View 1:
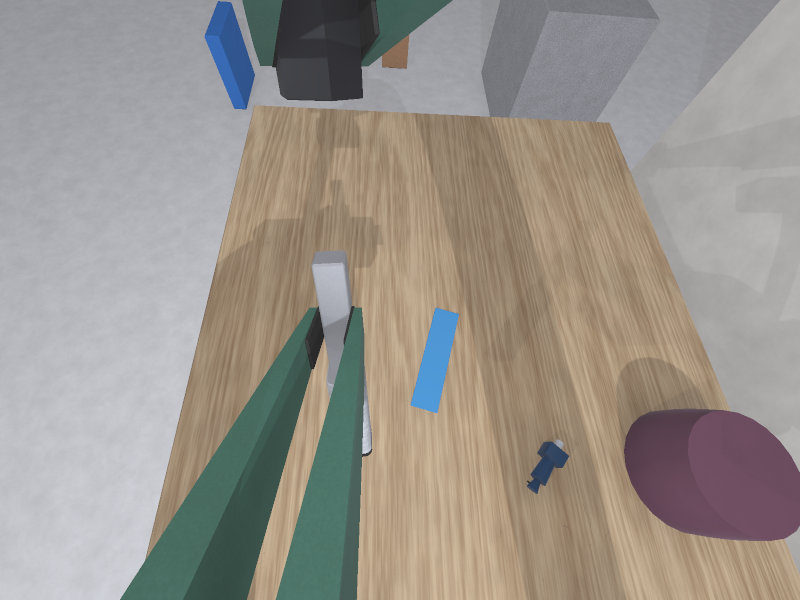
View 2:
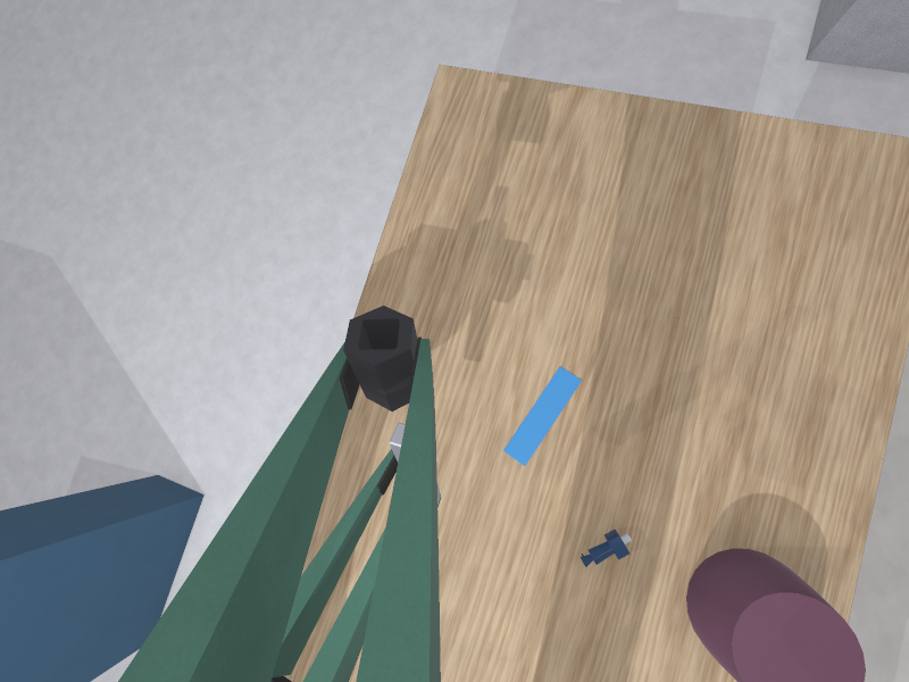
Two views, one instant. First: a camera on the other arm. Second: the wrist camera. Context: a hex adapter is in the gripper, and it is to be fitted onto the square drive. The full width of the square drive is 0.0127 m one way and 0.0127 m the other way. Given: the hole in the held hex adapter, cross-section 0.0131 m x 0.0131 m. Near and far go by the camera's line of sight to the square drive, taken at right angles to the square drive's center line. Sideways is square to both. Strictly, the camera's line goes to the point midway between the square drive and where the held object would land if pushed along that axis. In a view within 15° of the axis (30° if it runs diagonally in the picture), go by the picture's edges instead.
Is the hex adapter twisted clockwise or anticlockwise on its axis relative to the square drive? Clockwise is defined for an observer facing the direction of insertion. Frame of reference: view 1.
anticlockwise

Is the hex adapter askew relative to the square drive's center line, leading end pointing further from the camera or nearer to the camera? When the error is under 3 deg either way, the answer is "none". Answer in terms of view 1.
none

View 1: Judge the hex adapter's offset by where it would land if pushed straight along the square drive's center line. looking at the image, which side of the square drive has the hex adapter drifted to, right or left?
right

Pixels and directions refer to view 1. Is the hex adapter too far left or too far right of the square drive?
right

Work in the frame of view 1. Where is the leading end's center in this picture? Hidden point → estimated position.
(321, 97)

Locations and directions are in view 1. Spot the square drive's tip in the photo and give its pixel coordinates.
(329, 256)

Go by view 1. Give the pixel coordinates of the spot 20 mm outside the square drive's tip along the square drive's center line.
(321, 207)

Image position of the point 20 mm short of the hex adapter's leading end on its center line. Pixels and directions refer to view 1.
(311, 11)

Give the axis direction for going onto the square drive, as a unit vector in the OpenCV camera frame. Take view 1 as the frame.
[0.00, 0.83, 0.56]

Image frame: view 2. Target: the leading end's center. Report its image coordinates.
(395, 383)

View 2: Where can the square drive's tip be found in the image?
(404, 435)

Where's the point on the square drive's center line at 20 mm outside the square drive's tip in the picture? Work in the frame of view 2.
(398, 417)

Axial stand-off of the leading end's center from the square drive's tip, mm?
54.1 mm

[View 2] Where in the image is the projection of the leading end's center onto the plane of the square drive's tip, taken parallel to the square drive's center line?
(412, 438)

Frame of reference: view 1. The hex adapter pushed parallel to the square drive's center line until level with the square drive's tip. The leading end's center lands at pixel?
(341, 256)

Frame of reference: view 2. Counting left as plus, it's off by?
-3.5 mm
